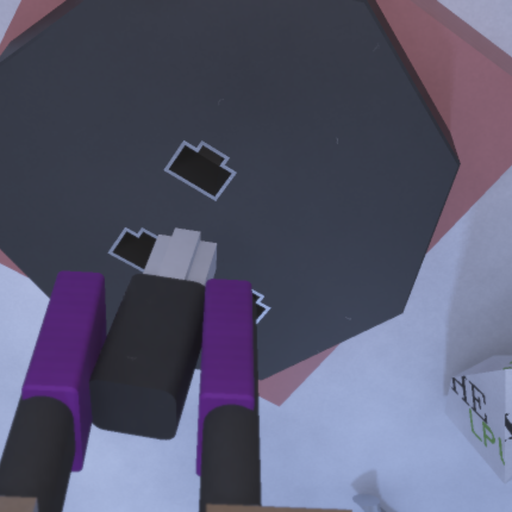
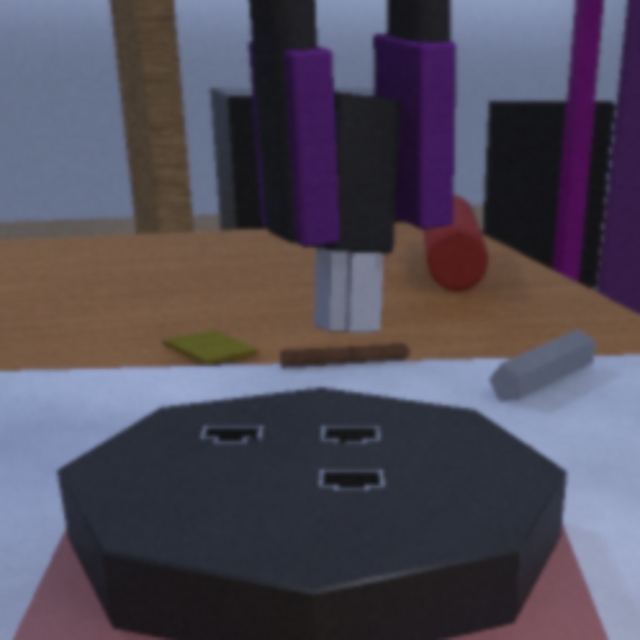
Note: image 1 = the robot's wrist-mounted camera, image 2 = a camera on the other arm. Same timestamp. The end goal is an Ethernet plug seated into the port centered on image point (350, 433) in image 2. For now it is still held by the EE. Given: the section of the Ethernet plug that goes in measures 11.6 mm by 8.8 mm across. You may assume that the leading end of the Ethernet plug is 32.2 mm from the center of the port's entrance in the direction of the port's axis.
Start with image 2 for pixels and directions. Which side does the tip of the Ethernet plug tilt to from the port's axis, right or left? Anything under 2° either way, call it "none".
Left
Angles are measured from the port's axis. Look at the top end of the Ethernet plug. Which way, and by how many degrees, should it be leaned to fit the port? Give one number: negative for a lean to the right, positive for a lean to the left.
+3°
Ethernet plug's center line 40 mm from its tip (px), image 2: (354,108)
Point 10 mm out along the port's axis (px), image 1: (135,277)
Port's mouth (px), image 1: (141,254)
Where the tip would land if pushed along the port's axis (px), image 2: (349,477)
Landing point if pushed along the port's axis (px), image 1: (201,172)
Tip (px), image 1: (187,251)
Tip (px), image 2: (347,329)
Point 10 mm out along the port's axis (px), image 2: (349,392)
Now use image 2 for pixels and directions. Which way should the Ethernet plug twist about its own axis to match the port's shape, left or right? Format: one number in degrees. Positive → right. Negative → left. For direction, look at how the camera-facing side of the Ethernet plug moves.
-30
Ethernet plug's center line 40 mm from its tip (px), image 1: (135,402)
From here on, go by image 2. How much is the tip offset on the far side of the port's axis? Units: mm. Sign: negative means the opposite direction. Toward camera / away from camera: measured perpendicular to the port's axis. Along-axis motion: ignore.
-27.1
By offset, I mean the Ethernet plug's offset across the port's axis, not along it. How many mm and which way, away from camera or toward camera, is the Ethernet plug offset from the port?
27.1 mm toward the camera.
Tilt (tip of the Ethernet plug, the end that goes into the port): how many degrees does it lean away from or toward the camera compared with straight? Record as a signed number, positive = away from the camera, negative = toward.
-9°
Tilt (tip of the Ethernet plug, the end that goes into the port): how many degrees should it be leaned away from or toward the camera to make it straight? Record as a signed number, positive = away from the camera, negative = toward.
9°
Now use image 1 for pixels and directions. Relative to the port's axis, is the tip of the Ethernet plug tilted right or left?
Right
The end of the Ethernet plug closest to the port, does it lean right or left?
It leans right.
